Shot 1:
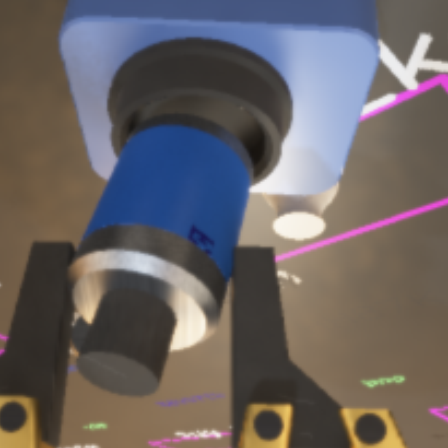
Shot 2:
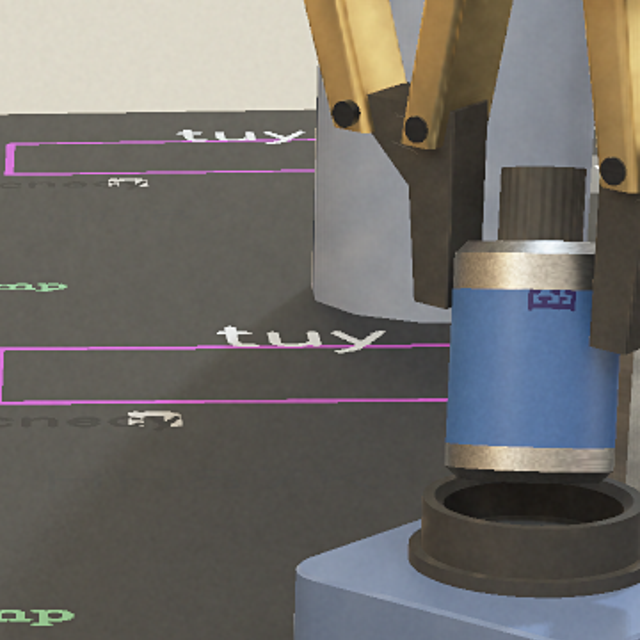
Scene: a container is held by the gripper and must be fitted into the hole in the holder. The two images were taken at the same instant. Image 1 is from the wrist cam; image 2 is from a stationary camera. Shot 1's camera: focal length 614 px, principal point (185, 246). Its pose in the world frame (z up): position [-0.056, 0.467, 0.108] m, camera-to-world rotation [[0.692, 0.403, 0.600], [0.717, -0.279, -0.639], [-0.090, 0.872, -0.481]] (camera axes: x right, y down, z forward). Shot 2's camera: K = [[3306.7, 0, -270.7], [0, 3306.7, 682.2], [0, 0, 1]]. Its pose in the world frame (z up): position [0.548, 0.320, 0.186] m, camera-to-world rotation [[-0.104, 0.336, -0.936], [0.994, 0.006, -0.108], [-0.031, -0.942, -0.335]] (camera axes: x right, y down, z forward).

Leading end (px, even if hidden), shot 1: (190, 160)
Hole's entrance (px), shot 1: (195, 149)
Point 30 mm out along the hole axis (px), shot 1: (182, 277)
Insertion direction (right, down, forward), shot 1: [0.09, -0.87, 0.48]
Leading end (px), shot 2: (528, 480)
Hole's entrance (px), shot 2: (533, 497)
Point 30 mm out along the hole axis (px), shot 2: (542, 319)
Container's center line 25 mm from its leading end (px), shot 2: (535, 327)
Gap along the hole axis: 2.9 mm
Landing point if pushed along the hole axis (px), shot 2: (527, 496)
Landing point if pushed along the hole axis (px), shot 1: (191, 149)
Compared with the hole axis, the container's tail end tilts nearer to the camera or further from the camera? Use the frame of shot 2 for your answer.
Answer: Further
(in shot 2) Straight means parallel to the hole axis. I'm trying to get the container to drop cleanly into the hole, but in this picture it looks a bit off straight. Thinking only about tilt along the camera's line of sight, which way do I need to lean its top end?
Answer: Toward the camera
